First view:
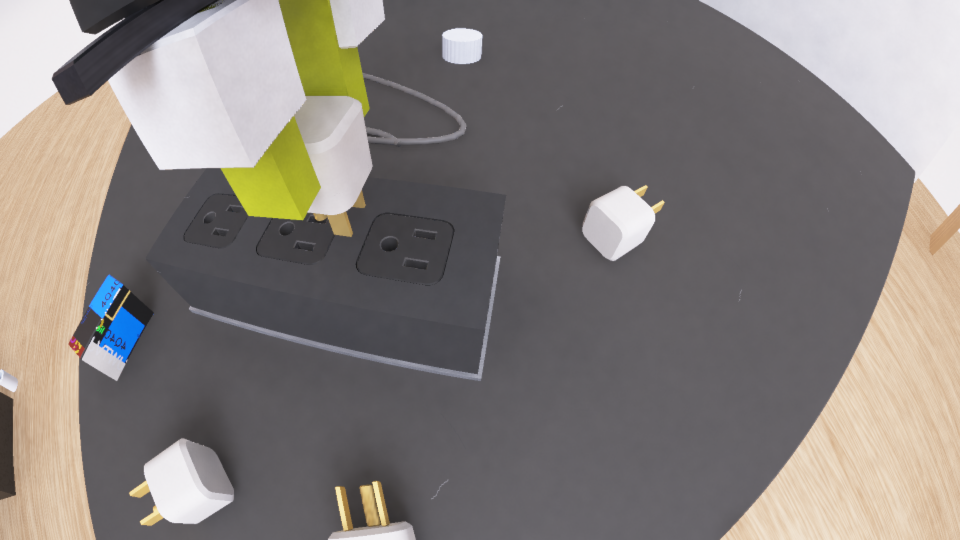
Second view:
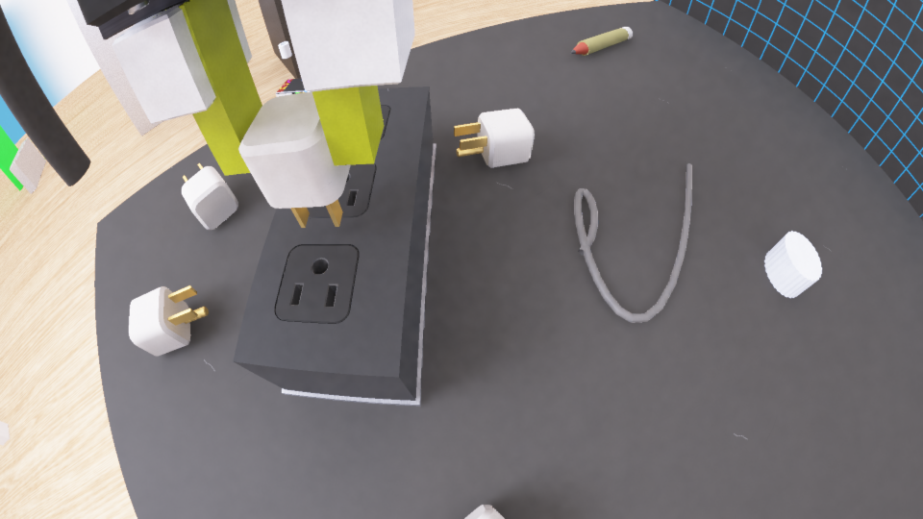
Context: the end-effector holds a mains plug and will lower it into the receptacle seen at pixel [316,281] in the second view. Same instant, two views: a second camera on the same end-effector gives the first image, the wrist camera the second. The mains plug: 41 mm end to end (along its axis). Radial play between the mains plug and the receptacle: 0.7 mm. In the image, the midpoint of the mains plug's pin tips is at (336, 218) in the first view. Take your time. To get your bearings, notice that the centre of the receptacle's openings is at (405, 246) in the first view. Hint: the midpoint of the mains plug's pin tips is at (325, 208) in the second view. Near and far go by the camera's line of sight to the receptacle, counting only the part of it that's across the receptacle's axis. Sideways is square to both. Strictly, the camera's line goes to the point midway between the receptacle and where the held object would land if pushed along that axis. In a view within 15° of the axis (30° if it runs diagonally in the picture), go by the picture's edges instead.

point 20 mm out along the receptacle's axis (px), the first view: (399, 205)
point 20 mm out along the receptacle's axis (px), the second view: (294, 248)
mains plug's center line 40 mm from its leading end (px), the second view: (287, 119)
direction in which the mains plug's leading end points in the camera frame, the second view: [0.00, 0.52, 0.85]
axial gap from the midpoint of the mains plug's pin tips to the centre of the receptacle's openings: 8.7 mm
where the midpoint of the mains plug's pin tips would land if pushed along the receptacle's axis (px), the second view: (332, 223)
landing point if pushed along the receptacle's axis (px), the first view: (342, 234)
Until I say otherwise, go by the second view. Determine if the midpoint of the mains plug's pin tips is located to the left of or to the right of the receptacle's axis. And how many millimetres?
right, 15.1 mm
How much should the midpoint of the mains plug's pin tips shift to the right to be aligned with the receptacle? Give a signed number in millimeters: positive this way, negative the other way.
-15.1
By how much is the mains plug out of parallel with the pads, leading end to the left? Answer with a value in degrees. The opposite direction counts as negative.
0
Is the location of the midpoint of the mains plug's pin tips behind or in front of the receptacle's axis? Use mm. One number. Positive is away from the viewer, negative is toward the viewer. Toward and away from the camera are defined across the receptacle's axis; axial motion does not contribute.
18.9
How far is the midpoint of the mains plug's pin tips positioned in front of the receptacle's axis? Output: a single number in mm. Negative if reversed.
-18.9
